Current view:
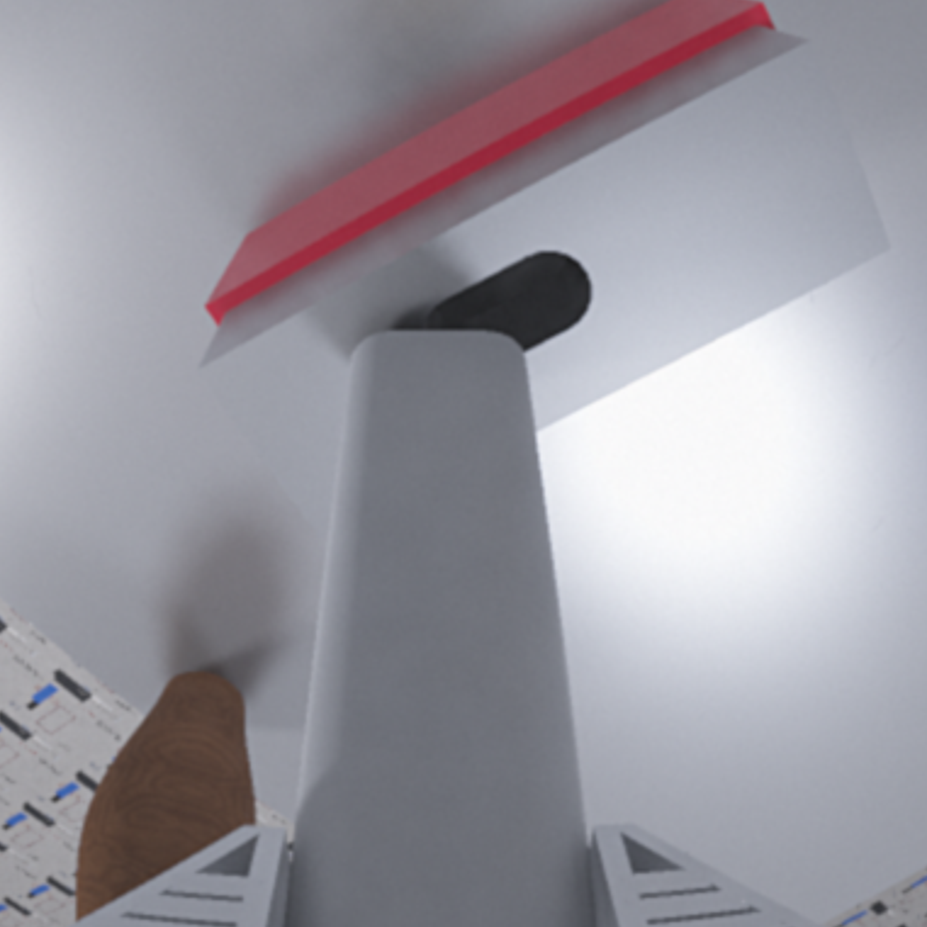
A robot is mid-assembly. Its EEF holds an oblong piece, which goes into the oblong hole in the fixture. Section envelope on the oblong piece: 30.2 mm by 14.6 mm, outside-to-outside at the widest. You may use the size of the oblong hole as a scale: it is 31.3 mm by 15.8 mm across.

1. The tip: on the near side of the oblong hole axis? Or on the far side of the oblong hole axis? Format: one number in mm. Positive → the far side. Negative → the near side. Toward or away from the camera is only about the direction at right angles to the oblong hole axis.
+6.0

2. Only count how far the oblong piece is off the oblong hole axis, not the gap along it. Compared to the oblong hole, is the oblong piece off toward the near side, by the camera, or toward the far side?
Toward the far side, 6.0 mm.

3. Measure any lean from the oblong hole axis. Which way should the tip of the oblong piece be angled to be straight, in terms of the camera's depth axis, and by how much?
Away from the camera, 9°

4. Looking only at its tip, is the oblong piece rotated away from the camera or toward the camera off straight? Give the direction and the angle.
Toward the camera, 9°

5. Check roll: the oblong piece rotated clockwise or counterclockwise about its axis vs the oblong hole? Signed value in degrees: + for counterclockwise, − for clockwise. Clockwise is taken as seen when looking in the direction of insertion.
-30

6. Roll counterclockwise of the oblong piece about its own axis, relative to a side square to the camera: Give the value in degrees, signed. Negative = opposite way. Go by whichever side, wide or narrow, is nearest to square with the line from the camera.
-1

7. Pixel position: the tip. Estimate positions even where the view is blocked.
(438, 363)

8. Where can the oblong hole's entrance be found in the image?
(507, 315)

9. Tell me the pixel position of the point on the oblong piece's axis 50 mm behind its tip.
(439, 576)

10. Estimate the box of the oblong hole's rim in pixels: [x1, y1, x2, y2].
[422, 250, 592, 376]

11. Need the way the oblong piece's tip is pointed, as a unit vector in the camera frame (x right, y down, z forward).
[0.01, -0.54, 0.84]

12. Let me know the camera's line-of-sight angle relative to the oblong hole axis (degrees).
22 degrees

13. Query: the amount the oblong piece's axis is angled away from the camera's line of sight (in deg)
34 degrees

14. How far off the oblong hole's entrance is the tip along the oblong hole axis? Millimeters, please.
3.7 mm

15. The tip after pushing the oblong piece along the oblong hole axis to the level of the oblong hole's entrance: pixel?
(438, 354)

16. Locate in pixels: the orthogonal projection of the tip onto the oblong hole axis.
(509, 323)

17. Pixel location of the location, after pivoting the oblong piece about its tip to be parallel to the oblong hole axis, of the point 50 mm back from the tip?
(443, 532)
